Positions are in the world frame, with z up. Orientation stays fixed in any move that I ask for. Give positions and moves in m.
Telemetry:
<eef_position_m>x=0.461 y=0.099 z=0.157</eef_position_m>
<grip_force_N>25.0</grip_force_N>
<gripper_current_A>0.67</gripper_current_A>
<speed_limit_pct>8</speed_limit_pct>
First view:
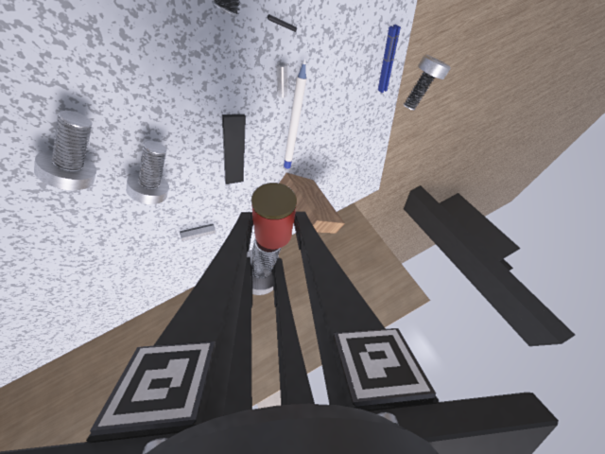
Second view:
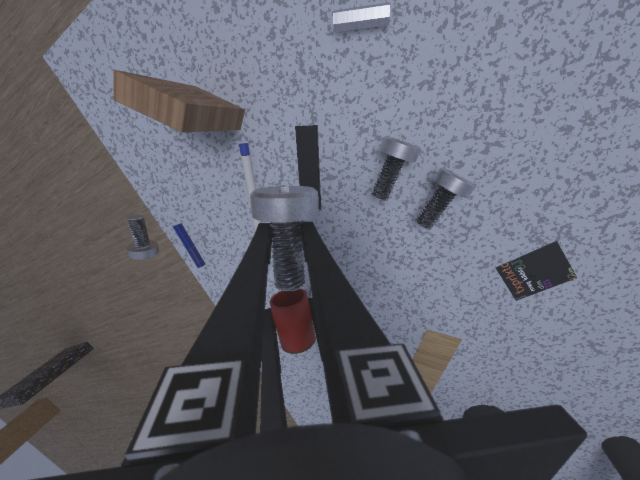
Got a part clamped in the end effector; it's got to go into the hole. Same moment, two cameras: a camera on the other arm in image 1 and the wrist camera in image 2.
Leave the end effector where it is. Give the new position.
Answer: x=0.461 y=0.099 z=0.157
